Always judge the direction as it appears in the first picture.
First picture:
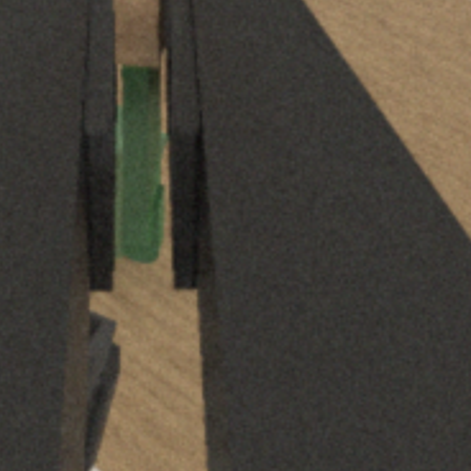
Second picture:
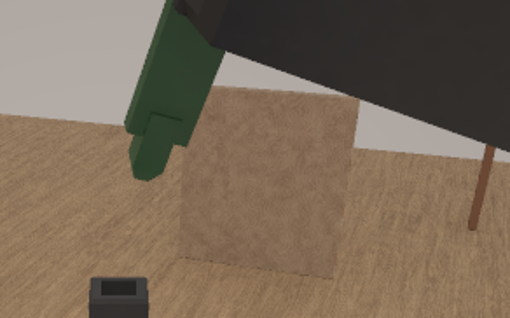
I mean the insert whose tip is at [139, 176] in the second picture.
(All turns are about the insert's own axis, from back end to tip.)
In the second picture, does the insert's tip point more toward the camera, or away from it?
away
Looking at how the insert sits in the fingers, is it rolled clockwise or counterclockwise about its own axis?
clockwise
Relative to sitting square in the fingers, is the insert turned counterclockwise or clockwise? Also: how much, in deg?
clockwise, 10.3°
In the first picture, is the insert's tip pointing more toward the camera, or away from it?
away
